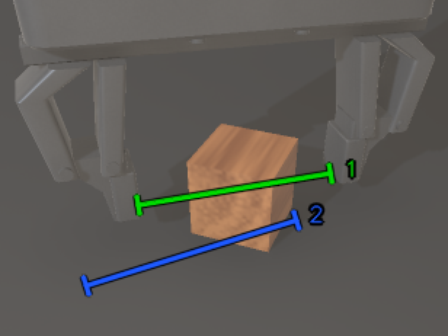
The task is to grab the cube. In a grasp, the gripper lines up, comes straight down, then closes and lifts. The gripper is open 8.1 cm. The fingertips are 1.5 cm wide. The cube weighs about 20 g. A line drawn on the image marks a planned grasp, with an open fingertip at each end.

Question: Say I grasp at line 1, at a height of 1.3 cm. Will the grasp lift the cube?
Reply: Yes
